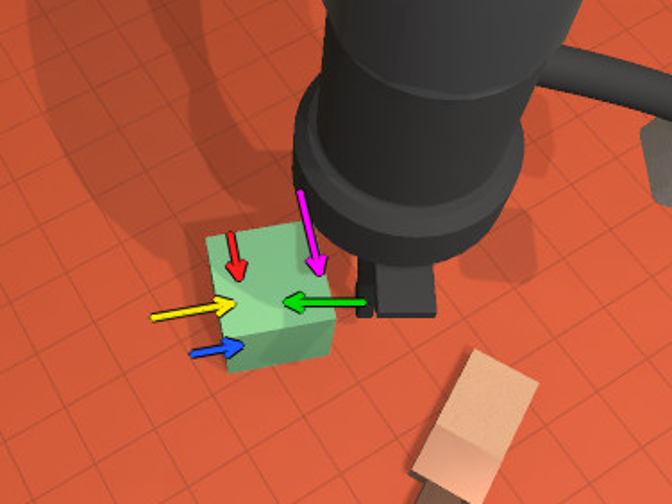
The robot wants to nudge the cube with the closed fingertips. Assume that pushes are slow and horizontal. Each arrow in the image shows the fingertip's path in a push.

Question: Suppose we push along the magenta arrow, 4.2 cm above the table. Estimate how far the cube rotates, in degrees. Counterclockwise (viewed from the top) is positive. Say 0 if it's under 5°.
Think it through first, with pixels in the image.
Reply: The push goes from [300, 192] to [319, 272].
In the image, it goes mostly down.
The center of mass is at [269, 298]. Projected to the push's height, it's at [269, 286].
The push's line passes right of the center of mass.
Pushing down, right of the center of mass, turns it clockwise.
Answer: -36
